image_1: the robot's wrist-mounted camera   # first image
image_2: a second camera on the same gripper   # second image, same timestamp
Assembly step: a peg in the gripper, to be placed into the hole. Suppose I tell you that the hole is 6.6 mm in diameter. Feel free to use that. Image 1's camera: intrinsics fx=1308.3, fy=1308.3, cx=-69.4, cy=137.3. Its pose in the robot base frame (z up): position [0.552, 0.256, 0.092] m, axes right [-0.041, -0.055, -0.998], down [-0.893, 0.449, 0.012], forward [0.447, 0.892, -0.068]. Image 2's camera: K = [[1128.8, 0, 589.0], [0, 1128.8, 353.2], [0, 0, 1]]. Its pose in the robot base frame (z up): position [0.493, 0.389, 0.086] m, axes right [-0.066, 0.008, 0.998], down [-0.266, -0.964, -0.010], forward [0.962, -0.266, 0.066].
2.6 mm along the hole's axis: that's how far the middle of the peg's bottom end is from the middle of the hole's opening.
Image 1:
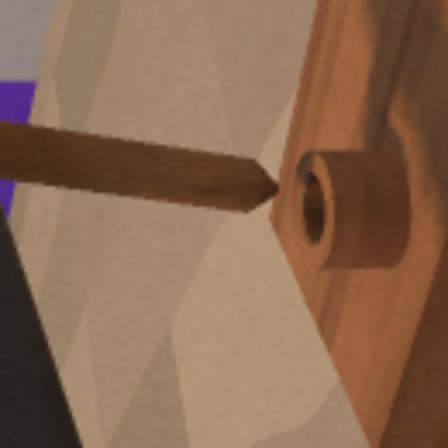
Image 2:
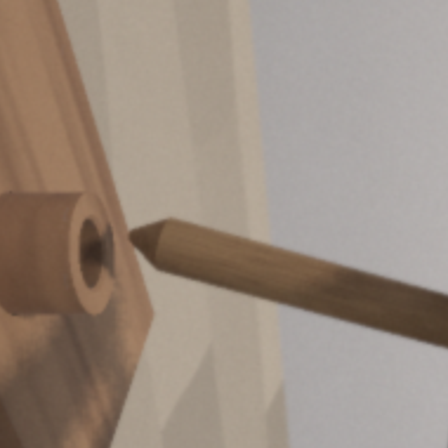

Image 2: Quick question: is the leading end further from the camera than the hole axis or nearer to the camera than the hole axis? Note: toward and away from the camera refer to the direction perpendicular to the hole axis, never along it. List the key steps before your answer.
Image 2: leading end at [130, 234], hole at [93, 253]
Image 1: leading end at [276, 189], hole at [311, 210]
Let g be the gap along the axis, d the offset away from image 2's camera, and s the offset downward in image 2
s ≈ -1.8 mm
In image 2 it looks 3.3 mm out along the axis: 0.94 g + 0.34 d = 3.3
In image 1 it looks -2.0 mm across the axis (down is positive): -0.97 d - 0.23 s = -2.0
Solving: g = 2.6 mm, d = 2.5 mm
=> further

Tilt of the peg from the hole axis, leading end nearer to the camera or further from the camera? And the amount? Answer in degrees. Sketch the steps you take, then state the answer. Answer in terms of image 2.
If it were straight, the peg would be seen about 72° from end-on
It's seen about 76° from end-on
Its tail end leans 76 - 72 = 4° further from the camera, so its leading end points nearer to the camera
=> 4° nearer

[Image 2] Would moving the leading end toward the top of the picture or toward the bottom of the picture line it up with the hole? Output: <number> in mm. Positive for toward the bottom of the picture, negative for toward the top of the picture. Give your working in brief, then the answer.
Leading end at [130, 234], hole at [93, 253]
Gap along the axis ≈ 2.6 mm
Pushed straight in, it lands at [102, 234]
Its miss has a component of 18.8 px toward the top of the picture
Scale that way ≈ 10.59 px/mm
Offset = 18.8 / 10.59 = 1.8 mm
=> 1.8

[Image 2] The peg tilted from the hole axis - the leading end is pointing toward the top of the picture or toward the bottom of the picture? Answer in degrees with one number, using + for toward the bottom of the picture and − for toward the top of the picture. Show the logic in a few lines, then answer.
Leading end at [130, 234]
30 mm back along its center line: [434, 318]
If it were straight, that would be at [444, 233]
The difference has a component of 84.9 px toward the bottom of the picture
At about 10.1 px/mm, that's 84.9 / 10.1 = 8.4 mm
Its tail end leans asin(8.4 / 30) = 16° that way, so its leading end points toward the top of the picture
=> -16
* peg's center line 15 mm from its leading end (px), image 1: [139, 170]
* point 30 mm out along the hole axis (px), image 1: [1, 215]
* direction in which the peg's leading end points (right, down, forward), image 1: [0.94, 0.14, 0.31]
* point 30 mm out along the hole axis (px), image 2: [415, 252]
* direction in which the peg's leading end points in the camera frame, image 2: [-0.95, -0.26, -0.16]
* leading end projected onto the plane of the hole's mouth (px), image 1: [302, 189]
